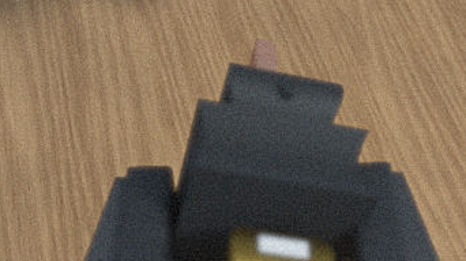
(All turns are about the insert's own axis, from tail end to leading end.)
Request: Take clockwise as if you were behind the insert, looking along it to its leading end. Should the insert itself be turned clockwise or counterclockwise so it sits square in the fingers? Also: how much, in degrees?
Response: 14.9 degrees counterclockwise
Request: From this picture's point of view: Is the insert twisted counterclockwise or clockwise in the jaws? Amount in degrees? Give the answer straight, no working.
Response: 14.9 degrees clockwise
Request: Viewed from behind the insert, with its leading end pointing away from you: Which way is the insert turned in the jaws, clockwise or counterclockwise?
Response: clockwise
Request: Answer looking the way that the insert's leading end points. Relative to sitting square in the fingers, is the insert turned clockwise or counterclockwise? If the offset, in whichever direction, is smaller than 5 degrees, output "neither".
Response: clockwise
